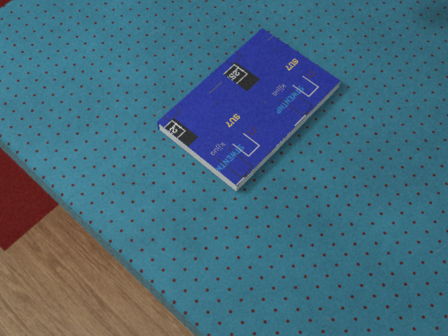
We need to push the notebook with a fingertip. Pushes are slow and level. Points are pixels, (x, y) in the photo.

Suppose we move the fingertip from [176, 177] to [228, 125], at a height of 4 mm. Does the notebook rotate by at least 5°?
No
